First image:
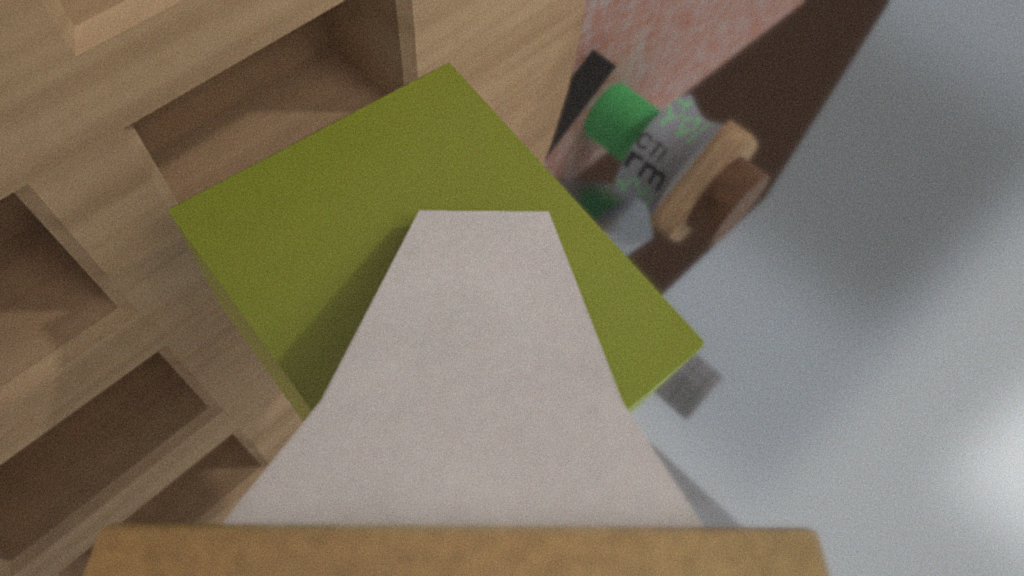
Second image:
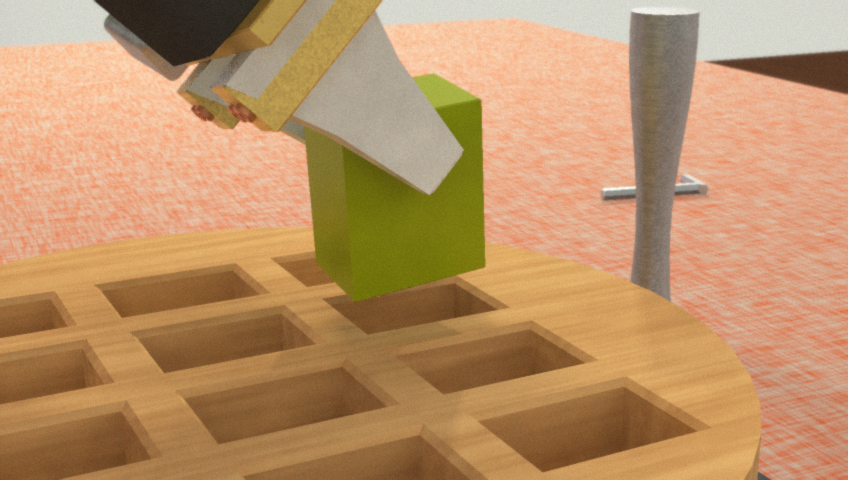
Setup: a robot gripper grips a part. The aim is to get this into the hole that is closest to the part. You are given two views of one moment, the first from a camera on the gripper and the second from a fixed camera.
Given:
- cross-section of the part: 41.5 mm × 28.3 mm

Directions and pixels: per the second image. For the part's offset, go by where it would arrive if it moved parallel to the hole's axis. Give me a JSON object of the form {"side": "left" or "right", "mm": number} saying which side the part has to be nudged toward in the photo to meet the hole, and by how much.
{"side": "right", "mm": 4}

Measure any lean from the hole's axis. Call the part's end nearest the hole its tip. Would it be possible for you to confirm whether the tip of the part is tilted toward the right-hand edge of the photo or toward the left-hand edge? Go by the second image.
It is tilted toward the right-hand edge.

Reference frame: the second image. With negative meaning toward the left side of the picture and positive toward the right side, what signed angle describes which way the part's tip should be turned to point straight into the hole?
-2°

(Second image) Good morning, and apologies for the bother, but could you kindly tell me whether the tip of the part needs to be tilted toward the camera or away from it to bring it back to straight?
Toward

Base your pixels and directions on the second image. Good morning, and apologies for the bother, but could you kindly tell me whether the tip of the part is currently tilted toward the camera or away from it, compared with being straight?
Away

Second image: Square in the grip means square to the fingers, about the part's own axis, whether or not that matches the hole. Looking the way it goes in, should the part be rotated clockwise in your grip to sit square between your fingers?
Yes

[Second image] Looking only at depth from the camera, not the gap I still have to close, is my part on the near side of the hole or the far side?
It's on the near side.

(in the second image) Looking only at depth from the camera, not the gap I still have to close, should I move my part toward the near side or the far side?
Toward the far side.

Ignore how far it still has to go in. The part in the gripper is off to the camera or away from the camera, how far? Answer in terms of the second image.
To the camera, 2 mm.
